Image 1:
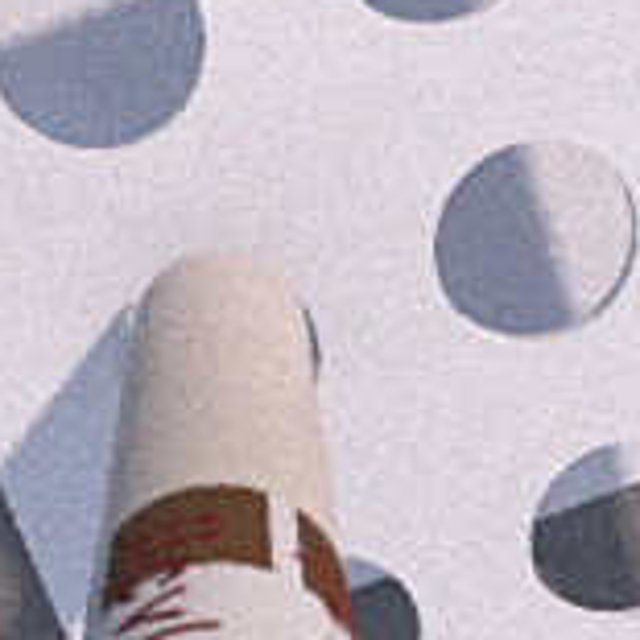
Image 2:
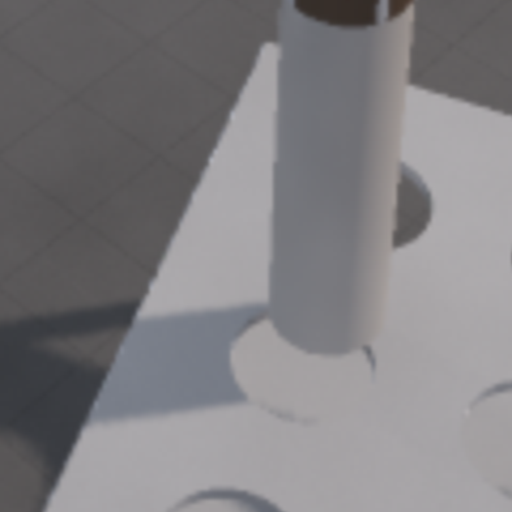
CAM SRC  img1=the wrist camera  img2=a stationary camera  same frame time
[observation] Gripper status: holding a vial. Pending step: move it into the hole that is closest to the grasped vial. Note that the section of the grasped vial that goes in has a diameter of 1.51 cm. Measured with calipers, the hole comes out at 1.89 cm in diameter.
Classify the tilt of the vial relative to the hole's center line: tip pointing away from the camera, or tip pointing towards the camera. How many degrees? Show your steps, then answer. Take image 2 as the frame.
Tip at (326, 315)
50 mm back along its center line: (346, 15)
If it were straight, that would be at (382, 36)
The difference has a component of 14.3 px away from the camera
At about 5.94 px/mm, that's 14.3 / 5.94 = 2.4 mm
Its rear end leans asin(2.4 / 50) = 3° that way, so its tip points towards the camera
=> 3° towards
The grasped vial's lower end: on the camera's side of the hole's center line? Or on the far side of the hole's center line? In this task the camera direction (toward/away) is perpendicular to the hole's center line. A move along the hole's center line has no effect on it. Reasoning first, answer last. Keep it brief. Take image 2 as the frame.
Image 2: tip at (326, 315), hole at (303, 362)
Image 1: tip at (219, 332), hole at (218, 363)
Let g be the gap along the axis, d the offset away from image 2's camera, and s the offset to the right in image 2
s ≈ 1.7 mm
In image 2 it looks 6.4 mm out along the axis: 0.62 g + 0.79 d = 6.4
In image 1 it looks -2.6 mm out along the axis: 0.32 g - 0.93 d - 0.16 s = -2.6
Solving: g = 5.0 mm, d = 4.2 mm
=> Far side
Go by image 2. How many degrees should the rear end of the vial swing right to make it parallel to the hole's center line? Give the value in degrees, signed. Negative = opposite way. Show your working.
Tip at (326, 315)
50 mm back along its center line: (346, 15)
If it were straight, that would be at (382, 36)
The difference has a component of 40.1 px left
At about 8.87 px/mm, that's 40.1 / 8.87 = 4.5 mm
Its rear end leans asin(4.5 / 50) = 5° that way, so its tip points right
=> 5
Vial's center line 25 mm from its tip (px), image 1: (219, 430)
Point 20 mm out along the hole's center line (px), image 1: (244, 440)
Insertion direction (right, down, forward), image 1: [-0.10, -0.33, 0.94]
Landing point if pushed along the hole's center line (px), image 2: (321, 340)
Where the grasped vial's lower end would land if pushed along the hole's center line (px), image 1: (213, 315)
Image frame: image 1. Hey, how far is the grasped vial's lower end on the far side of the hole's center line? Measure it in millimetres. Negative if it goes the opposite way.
-4.4
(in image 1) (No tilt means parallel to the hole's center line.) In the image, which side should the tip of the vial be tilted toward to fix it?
Left
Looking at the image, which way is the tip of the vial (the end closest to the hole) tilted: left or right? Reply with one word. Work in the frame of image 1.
right
